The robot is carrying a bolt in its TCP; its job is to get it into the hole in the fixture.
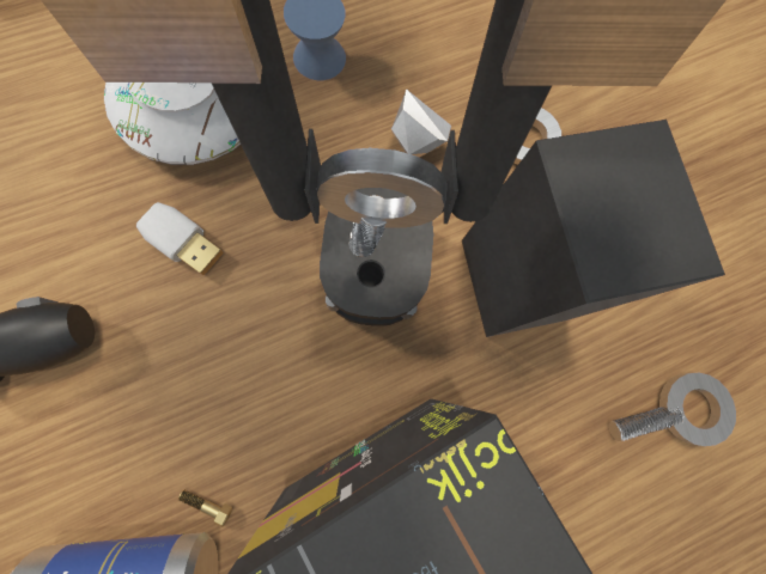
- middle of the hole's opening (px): (371, 273)
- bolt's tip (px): (362, 244)
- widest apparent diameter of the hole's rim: 26 px
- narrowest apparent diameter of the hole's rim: 25 px
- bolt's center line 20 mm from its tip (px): (371, 219)
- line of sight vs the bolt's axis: 19 degrees
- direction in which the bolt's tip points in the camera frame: [-0.16, 0.22, 0.96]
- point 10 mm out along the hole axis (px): (372, 266)
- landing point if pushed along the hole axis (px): (361, 267)
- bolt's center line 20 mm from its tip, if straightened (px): (363, 219)
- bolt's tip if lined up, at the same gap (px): (374, 251)

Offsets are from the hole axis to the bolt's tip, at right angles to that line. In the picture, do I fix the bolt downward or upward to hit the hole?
Fix it downward in the picture.

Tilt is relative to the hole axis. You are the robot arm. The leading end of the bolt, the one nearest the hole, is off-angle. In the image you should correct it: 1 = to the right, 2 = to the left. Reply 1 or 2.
1

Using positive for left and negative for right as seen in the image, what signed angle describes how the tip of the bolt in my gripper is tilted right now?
6°

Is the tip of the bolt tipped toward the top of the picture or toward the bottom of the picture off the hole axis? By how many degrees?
0 degrees
